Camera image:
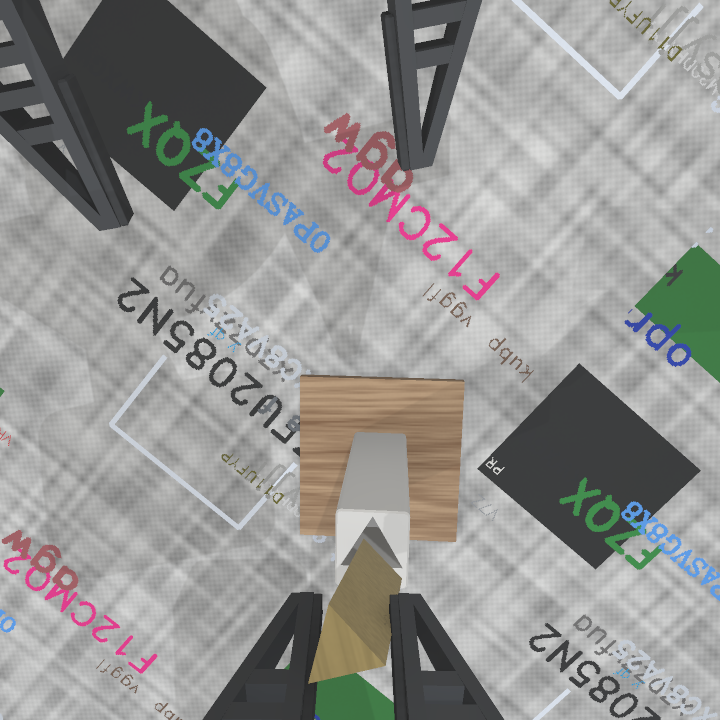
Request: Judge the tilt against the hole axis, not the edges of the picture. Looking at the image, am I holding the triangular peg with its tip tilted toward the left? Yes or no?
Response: No
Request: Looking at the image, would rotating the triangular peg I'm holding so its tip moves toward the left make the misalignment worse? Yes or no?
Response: No
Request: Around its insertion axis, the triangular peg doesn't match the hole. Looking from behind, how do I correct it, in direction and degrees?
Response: Clockwise by 18°
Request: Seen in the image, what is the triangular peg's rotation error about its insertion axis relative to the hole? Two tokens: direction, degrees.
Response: anticlockwise 18
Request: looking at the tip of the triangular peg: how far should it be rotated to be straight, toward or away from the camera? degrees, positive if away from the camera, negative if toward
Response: -15°
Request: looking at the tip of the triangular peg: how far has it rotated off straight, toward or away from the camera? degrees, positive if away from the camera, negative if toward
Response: +15°
